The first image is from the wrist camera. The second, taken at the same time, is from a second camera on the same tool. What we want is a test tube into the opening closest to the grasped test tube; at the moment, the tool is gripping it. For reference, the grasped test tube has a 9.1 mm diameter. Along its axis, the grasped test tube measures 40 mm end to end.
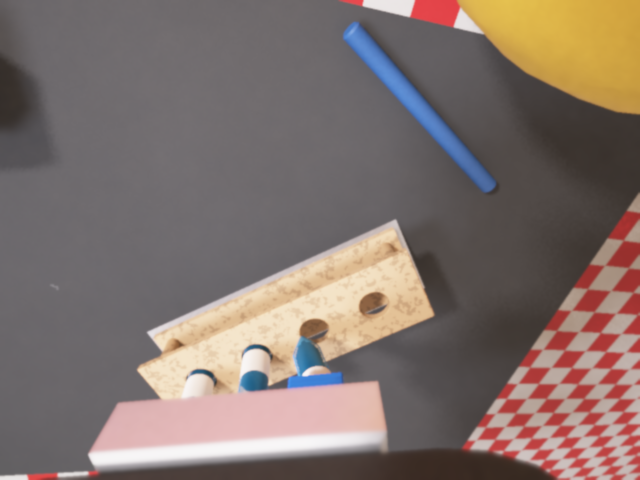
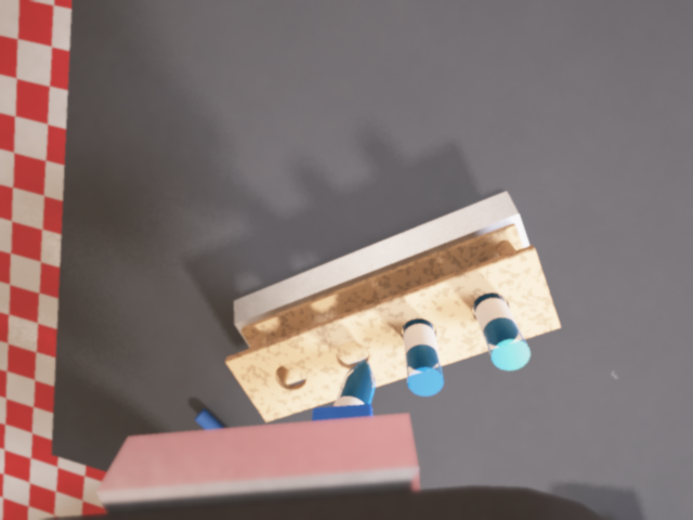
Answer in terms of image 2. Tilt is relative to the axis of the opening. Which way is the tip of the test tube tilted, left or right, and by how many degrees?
Right, 10 degrees

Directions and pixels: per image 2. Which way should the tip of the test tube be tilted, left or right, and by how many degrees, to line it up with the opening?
Left, 10 degrees

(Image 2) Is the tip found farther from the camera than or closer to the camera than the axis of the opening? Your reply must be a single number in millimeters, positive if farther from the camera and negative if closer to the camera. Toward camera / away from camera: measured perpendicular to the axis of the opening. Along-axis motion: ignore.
-0.5

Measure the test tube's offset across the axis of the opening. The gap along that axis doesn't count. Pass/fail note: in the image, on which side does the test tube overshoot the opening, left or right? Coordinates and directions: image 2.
Right

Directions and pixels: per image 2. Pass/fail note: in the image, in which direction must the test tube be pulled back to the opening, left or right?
Left

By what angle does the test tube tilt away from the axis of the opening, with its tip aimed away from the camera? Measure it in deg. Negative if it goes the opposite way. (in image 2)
-2

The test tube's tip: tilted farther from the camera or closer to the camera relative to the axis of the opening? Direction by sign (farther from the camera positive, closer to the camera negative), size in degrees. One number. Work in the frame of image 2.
-2
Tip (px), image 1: (302,339)
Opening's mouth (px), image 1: (314,331)
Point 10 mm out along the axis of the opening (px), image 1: (316,350)
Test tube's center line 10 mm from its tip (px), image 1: (308,357)
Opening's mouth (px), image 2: (352,356)
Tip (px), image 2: (365,363)
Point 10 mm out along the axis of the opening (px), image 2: (350,377)
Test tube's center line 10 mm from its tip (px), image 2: (358,384)
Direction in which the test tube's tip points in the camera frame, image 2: [0.24, -0.42, 0.88]
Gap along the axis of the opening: 3.4 mm
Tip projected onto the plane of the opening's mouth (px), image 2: (366,356)
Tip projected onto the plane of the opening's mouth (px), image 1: (301,332)
